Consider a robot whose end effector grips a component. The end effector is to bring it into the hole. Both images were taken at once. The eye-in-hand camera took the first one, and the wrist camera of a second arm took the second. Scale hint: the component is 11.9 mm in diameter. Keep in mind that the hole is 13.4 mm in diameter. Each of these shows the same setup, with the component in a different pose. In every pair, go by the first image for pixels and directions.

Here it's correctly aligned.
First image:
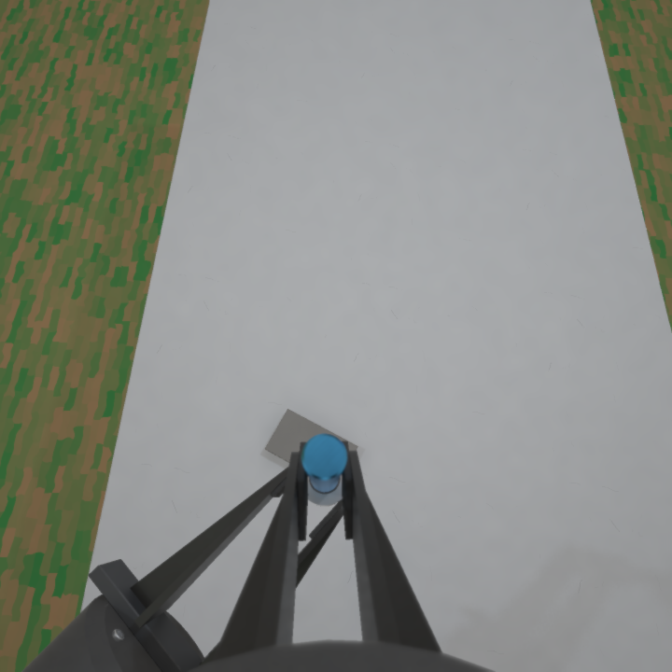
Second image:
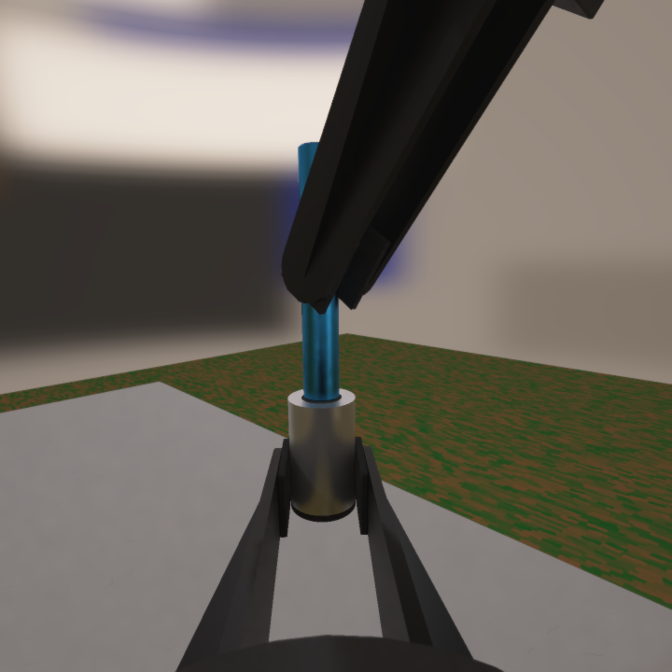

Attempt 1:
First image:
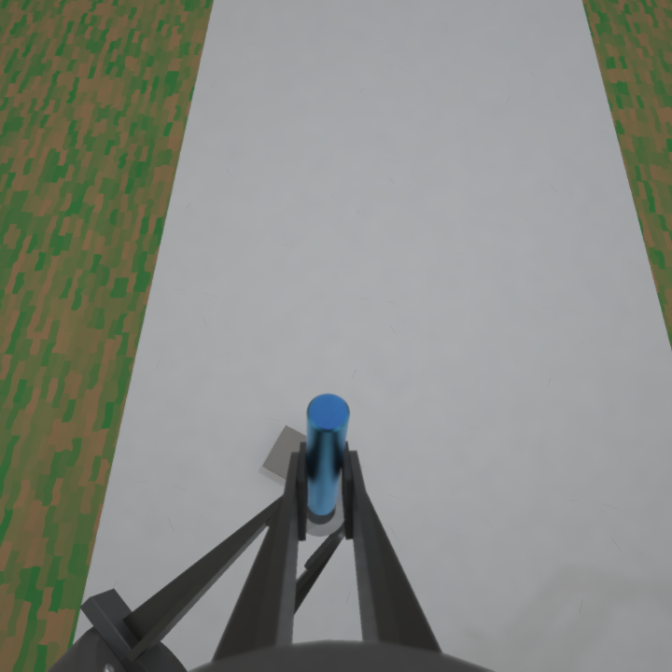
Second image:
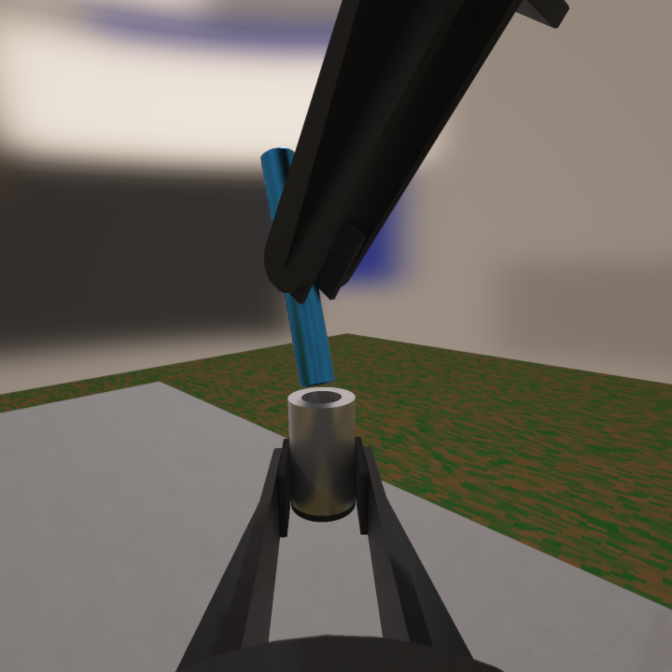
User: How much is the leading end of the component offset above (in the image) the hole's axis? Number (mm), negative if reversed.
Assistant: 2.4
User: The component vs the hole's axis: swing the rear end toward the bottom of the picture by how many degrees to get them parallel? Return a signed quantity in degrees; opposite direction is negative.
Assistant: 15
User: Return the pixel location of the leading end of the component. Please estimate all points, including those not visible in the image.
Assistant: (321, 500)
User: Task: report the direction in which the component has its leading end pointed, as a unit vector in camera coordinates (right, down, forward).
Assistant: [-0.05, 0.60, 0.80]
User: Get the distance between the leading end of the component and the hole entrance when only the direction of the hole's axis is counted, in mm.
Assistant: 3.9 mm

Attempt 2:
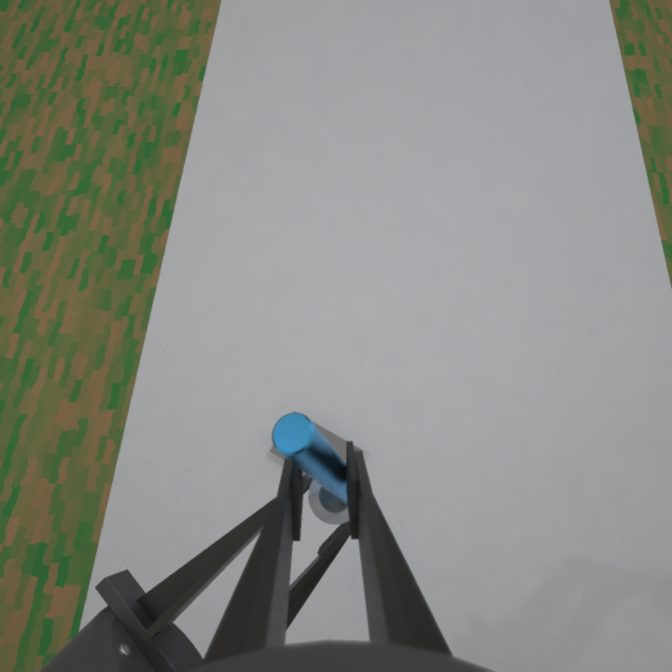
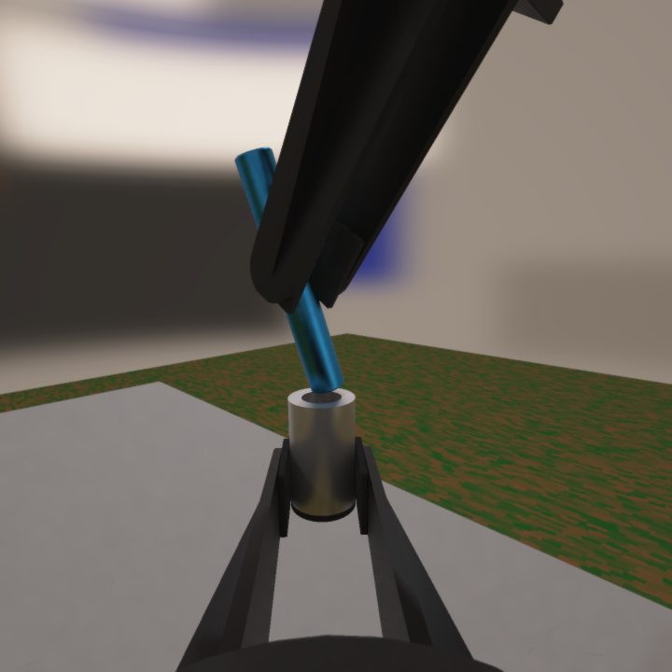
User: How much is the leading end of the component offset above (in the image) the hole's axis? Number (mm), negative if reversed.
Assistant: 2.5
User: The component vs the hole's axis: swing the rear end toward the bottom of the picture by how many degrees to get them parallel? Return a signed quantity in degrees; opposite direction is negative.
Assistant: 9
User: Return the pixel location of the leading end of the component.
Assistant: (349, 489)
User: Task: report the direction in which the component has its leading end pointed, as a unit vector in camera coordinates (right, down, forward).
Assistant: [0.22, 0.48, 0.85]
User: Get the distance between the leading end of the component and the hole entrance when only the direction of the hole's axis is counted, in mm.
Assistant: 1.7 mm
